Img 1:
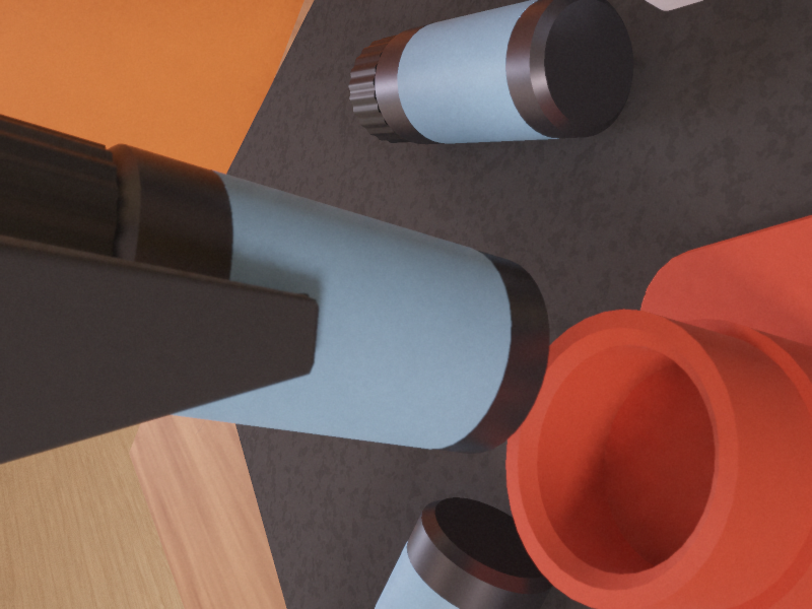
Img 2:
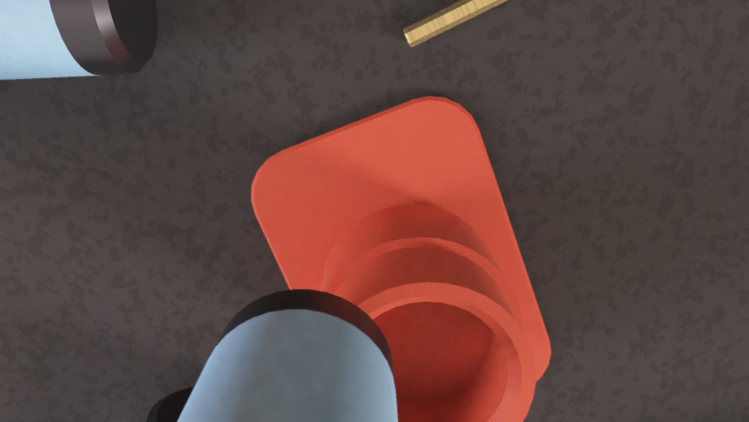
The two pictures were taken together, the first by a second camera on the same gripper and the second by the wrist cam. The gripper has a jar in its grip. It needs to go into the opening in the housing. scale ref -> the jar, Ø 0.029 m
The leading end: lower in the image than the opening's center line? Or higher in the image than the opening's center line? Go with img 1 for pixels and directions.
Higher
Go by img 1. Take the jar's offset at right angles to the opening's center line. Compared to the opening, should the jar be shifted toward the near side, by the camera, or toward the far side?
Toward the near side, 19.6 mm.
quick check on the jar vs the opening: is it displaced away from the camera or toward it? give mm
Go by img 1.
away from the camera, 19.6 mm
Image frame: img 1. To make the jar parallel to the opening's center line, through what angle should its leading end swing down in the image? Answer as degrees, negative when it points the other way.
0
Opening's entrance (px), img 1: (607, 454)
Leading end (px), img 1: (488, 356)
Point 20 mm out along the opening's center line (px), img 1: (495, 438)
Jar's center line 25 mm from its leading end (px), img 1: (346, 325)
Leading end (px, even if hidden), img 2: (305, 364)
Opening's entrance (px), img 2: (426, 383)
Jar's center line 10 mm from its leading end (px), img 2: (298, 401)
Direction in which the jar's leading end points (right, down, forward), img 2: [-0.01, -0.28, 0.96]
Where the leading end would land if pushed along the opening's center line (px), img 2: (308, 344)
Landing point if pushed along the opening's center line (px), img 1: (521, 363)
